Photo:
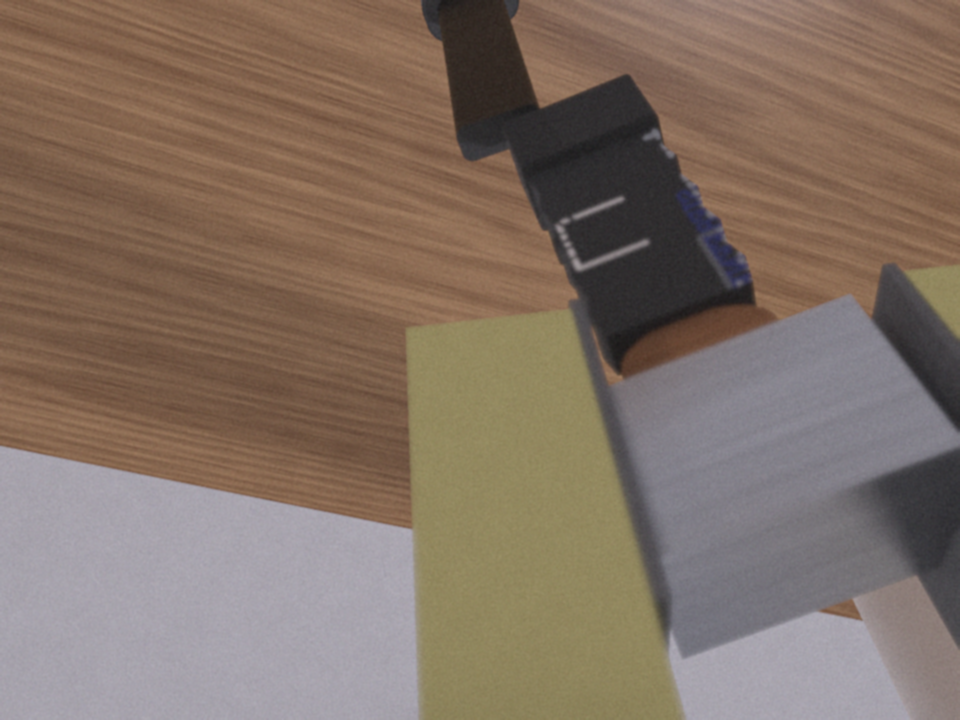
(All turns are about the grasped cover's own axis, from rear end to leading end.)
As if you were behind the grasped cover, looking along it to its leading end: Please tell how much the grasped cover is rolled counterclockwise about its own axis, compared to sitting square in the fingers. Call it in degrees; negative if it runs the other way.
+14
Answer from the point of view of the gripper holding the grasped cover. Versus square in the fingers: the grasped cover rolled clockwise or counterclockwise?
Counterclockwise
